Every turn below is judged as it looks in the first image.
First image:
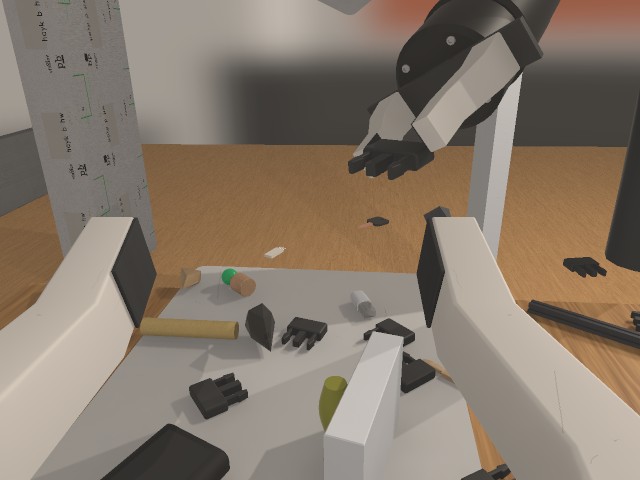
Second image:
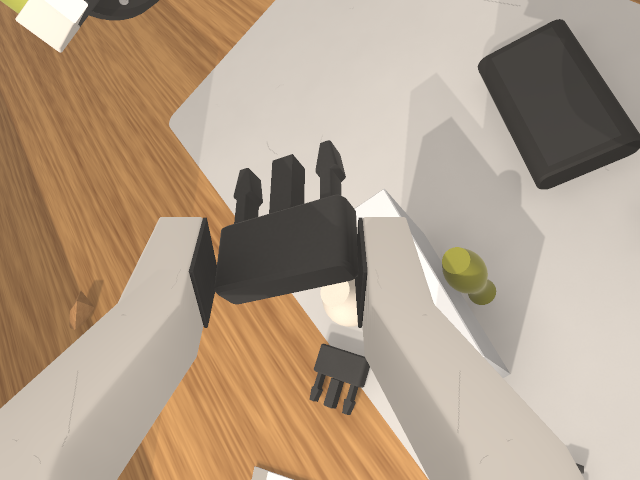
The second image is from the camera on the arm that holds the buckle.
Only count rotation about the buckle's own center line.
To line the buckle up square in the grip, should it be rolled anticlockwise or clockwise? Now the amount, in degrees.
anticlockwise, 26 degrees
